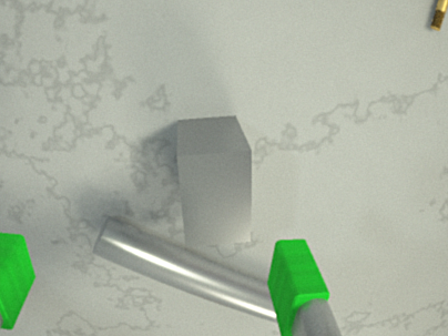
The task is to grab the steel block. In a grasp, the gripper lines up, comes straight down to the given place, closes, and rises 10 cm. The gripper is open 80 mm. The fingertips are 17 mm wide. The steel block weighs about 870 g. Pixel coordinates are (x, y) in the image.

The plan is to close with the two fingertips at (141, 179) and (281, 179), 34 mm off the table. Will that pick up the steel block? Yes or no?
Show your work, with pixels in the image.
Way in: clear.
The fingers overlap it by 21 mm from their tips.
Width at the pads: 37 mm
Once gripped, the pads press on it about 5° from head-on.
Weight: about 870 g
Center of mass: (212, 177), 2 mm horizontally from the middle of where it's gripped
The pads can hold that.
Answer: Yes
